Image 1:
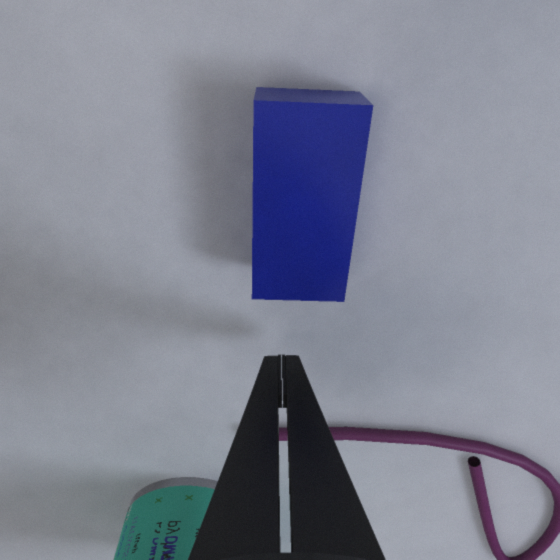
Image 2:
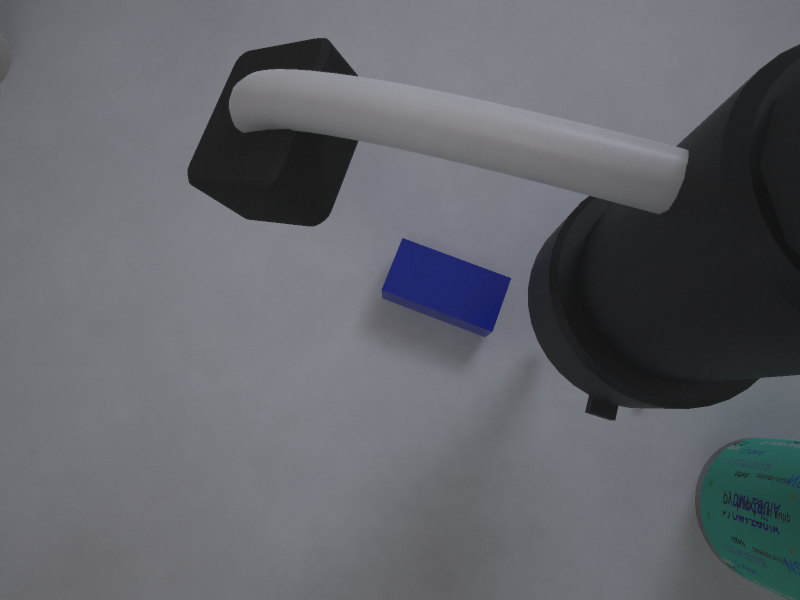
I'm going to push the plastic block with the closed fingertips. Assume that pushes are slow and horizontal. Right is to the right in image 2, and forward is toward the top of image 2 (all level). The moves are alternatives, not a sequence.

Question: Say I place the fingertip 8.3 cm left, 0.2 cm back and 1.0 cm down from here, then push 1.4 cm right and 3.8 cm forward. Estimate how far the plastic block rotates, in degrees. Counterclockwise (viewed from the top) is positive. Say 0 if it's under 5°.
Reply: -41

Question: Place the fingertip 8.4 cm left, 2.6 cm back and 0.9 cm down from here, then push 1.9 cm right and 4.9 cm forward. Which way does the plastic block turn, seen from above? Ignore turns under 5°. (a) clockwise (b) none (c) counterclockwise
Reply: a

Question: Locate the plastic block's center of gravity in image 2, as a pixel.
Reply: (444, 288)
